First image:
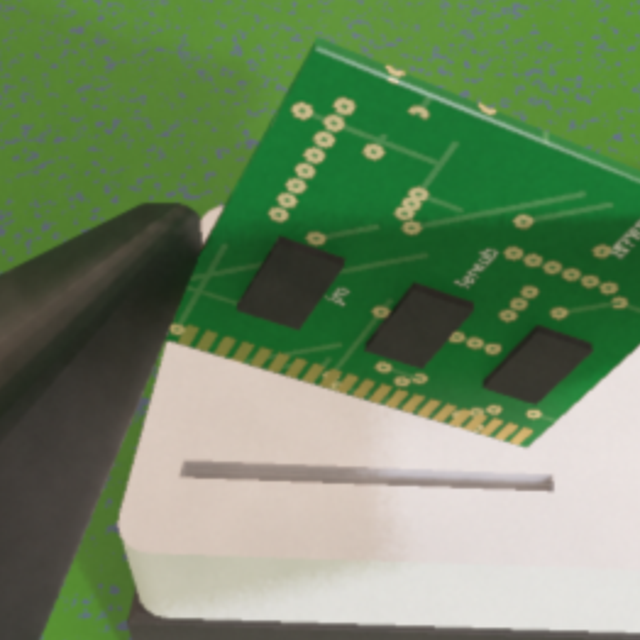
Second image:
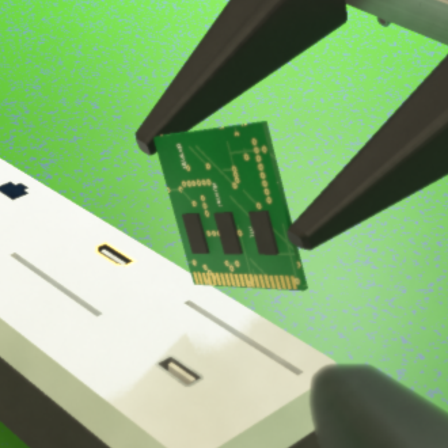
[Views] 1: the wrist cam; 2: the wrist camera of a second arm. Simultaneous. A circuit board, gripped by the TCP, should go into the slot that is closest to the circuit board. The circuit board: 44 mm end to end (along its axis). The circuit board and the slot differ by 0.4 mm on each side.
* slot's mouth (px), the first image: [369, 475]
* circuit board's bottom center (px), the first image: [352, 391]
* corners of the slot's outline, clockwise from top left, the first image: [183, 459], [553, 474], [554, 491], [179, 477]
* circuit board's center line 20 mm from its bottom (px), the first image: [433, 292]
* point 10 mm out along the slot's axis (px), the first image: [369, 429]
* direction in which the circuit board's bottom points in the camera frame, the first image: [-0.48, 0.64, 0.60]
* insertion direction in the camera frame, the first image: [-0.07, 0.75, 0.66]
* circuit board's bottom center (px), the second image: [247, 287]
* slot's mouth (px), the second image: [240, 335]
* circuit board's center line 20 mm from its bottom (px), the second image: [229, 216]
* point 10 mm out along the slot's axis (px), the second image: [241, 306]
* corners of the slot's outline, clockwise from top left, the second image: [183, 302], [189, 299], [304, 371], [297, 375]
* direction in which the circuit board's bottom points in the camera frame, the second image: [0.27, 0.93, 0.24]
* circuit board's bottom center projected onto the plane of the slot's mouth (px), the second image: [245, 338]
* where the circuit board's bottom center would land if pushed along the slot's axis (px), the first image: [353, 475]
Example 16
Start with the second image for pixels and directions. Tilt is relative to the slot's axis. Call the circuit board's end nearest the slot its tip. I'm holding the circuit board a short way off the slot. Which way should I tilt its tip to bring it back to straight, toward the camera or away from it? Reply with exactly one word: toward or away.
away
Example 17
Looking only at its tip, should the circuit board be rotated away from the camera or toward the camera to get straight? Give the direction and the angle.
Away from the camera, 18.9°
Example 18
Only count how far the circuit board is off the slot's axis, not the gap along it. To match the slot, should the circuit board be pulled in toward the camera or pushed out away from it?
Pushed out
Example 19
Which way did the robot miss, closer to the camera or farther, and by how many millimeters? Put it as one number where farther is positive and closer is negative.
-1.3 mm
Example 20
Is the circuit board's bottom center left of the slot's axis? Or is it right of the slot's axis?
right
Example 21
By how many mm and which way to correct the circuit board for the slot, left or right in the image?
1.4 mm left
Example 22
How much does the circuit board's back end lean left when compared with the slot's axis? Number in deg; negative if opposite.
15.7
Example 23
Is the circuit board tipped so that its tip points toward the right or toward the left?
Its tip points toward the right.
